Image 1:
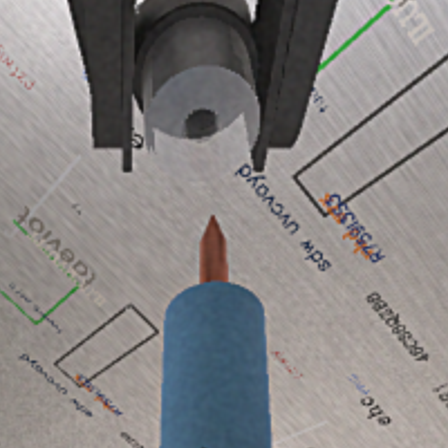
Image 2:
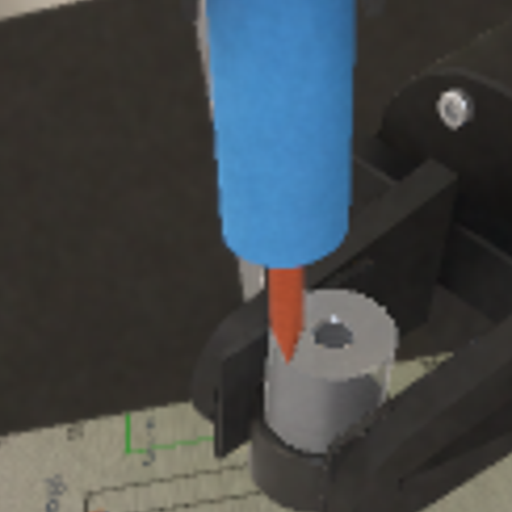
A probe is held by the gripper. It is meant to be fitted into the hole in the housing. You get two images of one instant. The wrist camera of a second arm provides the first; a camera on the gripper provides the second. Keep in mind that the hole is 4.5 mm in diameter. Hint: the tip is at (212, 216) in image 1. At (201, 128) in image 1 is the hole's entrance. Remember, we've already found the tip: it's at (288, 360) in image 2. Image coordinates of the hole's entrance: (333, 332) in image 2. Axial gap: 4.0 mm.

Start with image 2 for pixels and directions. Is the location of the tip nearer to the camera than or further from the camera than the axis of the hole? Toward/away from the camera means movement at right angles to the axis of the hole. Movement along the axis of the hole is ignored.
Nearer
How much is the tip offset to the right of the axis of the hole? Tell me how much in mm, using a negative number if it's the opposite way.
-4.8
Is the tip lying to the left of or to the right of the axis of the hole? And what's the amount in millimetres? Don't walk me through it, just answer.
Left, 4.8 mm
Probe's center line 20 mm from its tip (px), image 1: (214, 323)
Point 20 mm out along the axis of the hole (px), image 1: (213, 222)
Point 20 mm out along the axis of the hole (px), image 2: (353, 194)
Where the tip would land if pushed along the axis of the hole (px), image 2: (285, 385)
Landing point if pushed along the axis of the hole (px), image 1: (210, 199)
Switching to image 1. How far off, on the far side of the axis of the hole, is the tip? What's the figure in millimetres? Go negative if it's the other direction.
10.5
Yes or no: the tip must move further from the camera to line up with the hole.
No
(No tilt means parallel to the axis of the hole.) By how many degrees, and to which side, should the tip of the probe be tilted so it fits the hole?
4° to the left
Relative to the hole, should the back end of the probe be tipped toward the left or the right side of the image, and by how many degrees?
Toward the right side, 4 degrees
